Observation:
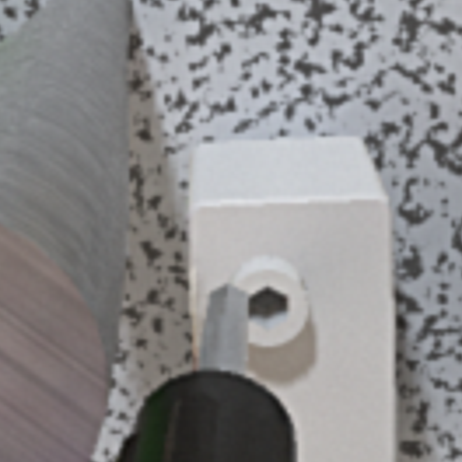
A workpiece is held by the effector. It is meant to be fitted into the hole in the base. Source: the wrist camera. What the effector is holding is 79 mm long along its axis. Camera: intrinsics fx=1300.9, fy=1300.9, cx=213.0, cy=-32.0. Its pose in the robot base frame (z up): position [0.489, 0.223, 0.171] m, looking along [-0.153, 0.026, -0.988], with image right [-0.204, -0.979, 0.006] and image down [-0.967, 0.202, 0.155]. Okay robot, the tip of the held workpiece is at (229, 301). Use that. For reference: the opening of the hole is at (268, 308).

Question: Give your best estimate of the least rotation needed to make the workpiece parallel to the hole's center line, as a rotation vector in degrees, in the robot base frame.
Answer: [5, 5, 0]
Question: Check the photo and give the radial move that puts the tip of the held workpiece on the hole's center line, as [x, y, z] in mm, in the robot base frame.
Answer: [-6.0, -5.1, 0.0]
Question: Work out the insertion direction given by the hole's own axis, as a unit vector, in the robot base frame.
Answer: [0.00, 0.00, -1.00]
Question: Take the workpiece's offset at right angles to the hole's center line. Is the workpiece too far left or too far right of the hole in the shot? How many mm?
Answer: Left, 5.8 mm
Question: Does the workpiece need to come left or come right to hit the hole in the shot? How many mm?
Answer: Right, 5.8 mm
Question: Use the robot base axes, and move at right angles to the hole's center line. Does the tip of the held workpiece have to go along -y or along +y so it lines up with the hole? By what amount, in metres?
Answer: 0.0051 m -y
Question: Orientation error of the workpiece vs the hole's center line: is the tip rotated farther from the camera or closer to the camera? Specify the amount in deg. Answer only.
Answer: 5.3 degrees closer
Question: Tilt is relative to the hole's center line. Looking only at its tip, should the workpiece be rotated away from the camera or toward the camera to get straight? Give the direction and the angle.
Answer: Away from the camera, 5.3°
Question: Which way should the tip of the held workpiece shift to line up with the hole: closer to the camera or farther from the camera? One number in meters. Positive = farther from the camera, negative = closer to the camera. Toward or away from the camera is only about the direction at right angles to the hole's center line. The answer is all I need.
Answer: 0.0053
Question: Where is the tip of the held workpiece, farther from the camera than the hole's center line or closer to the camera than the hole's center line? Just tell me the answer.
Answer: Closer
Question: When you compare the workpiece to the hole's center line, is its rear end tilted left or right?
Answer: Left
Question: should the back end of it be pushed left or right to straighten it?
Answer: right
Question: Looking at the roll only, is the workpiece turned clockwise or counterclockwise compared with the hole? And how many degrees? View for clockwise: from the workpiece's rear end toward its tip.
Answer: 0.0 degrees
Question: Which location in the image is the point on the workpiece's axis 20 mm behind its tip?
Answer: (221, 375)
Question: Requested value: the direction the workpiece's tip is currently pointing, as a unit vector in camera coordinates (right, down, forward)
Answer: [0.07, -0.25, 0.97]
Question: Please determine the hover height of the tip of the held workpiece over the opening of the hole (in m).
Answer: 0.0088
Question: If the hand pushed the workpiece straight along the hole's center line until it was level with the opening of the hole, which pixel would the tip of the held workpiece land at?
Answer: (228, 278)
